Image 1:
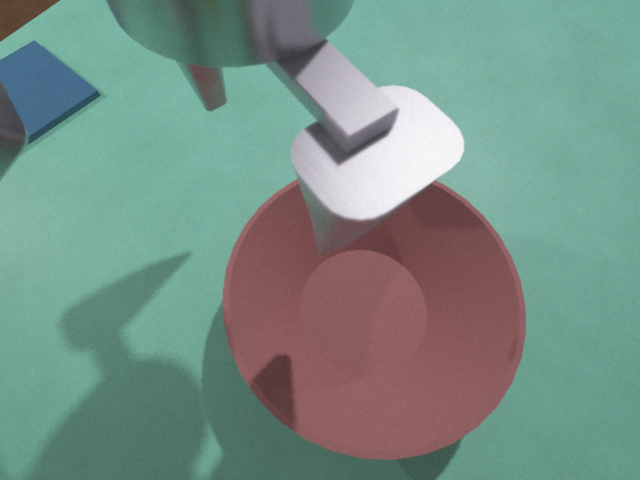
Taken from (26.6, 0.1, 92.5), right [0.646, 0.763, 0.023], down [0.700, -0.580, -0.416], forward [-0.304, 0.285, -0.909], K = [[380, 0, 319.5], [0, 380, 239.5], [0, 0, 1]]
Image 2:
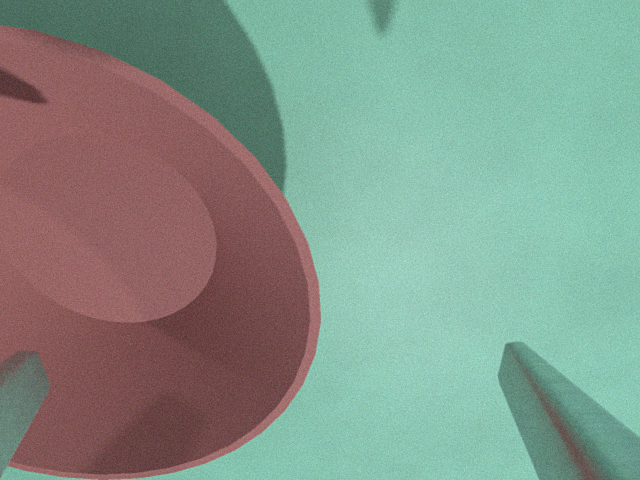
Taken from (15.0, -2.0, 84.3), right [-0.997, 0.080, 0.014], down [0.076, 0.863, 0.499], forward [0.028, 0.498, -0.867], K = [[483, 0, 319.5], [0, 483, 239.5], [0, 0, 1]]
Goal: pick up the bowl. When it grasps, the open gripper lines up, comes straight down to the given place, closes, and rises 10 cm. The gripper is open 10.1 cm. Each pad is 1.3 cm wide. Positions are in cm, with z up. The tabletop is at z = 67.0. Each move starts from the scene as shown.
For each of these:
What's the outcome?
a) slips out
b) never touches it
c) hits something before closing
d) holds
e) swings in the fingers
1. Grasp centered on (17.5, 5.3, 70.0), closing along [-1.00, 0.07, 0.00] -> e
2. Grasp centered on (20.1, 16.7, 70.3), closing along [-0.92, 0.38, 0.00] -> c
